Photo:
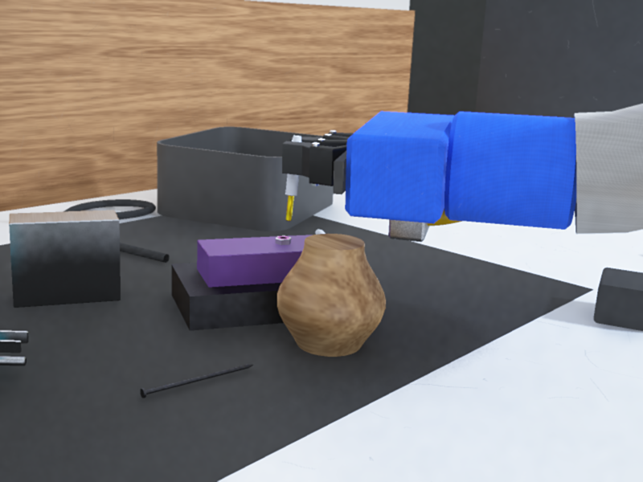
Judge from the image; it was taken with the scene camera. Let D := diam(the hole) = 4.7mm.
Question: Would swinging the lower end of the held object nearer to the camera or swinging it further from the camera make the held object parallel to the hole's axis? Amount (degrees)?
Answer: further, 4°
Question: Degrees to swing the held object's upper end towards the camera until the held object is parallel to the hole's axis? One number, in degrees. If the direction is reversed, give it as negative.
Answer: 4
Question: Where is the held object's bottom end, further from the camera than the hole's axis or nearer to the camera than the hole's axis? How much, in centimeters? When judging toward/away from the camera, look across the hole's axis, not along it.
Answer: Can't tell exactly from this view: probably between 0.30 cm further and 1.40 cm further. I'd look again from closer, or from another side.
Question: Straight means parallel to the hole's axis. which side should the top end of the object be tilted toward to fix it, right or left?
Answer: left
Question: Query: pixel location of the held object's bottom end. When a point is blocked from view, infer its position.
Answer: (288, 220)
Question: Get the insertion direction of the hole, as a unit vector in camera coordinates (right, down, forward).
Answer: [-0.05, 0.96, 0.27]
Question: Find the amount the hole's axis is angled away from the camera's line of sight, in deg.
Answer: 74°
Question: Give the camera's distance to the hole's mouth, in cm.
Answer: 54.8 cm
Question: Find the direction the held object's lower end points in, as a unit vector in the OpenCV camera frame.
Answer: [-0.11, 0.97, 0.21]
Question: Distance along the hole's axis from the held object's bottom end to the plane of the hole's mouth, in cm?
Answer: 1.01 cm
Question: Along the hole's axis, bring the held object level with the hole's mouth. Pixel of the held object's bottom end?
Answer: (287, 235)
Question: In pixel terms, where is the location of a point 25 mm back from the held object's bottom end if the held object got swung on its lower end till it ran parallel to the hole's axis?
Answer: (289, 184)
